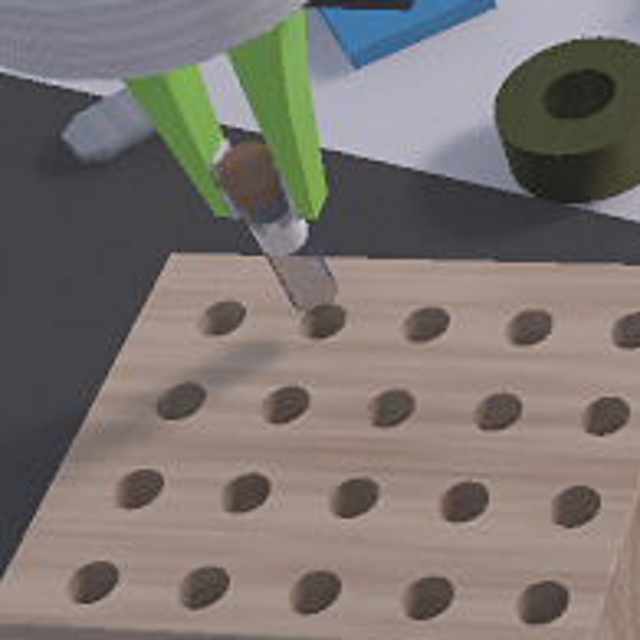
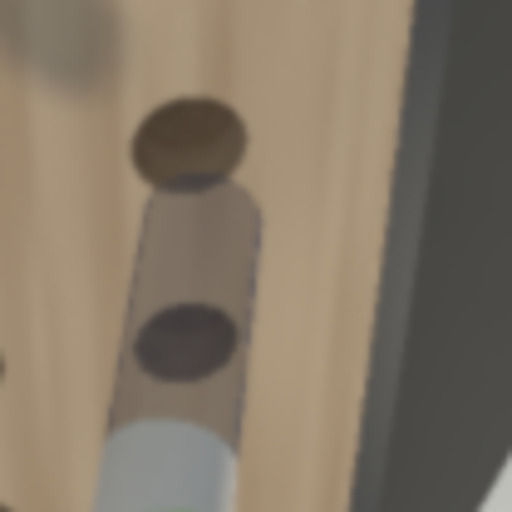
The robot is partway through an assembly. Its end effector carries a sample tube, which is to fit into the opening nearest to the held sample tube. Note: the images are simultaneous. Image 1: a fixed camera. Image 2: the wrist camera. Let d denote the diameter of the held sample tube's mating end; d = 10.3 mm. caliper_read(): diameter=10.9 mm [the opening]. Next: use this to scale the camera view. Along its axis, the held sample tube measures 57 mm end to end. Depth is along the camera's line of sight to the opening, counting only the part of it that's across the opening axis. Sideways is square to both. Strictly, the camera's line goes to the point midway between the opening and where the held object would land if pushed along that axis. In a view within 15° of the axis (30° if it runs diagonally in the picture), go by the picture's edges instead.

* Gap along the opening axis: 9.5 mm
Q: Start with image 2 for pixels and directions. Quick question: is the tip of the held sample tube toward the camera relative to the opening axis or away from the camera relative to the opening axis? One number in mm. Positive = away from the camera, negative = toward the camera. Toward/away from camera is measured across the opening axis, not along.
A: 0.6
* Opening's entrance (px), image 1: (322, 321)
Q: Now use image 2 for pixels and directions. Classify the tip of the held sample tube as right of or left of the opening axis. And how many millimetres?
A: 0.6 mm left
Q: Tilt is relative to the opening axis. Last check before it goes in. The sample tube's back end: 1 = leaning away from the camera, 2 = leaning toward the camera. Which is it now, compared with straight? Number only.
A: 1
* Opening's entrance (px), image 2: (189, 146)
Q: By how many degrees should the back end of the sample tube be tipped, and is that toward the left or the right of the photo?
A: 17.2°, toward the right.
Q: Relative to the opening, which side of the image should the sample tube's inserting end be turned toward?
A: Left
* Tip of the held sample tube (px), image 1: (314, 293)
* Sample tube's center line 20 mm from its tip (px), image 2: (180, 384)
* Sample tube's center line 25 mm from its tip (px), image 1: (286, 241)
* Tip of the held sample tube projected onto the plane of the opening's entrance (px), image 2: (184, 153)
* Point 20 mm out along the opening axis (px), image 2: (233, 278)
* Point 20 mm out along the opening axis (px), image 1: (298, 259)
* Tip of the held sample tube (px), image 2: (204, 212)
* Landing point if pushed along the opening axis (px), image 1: (325, 323)
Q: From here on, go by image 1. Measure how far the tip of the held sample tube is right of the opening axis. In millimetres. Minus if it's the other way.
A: 0.4
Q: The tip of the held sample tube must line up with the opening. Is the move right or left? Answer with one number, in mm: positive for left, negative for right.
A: 0.4
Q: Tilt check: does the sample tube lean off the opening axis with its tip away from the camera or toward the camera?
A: Away
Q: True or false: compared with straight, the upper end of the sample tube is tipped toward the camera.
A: True
